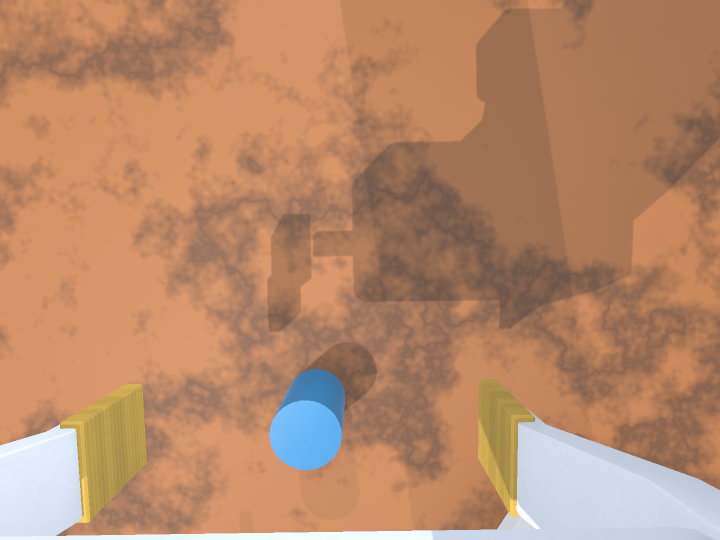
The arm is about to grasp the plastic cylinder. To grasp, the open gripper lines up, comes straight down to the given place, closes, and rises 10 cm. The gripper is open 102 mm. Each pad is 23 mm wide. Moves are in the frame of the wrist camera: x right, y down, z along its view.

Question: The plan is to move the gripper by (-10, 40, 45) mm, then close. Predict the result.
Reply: It slips out as the fingers close.
